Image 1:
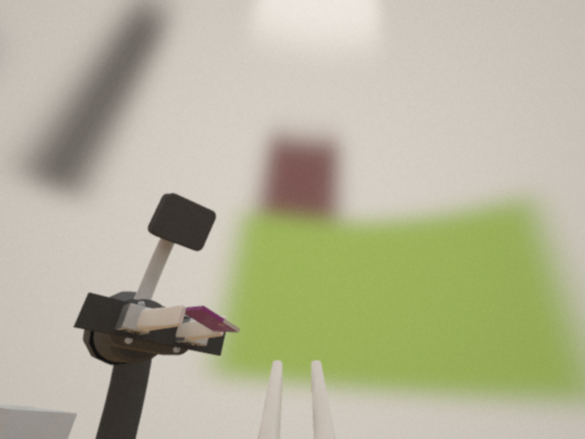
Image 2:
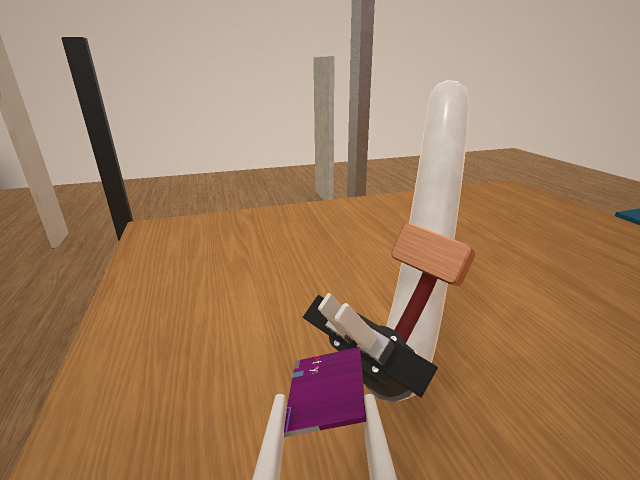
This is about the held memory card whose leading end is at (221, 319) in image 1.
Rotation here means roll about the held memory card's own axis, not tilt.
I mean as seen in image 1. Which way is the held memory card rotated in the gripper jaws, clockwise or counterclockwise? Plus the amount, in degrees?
16 degrees clockwise
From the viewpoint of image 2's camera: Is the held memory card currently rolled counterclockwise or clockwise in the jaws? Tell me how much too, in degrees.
16 degrees counterclockwise
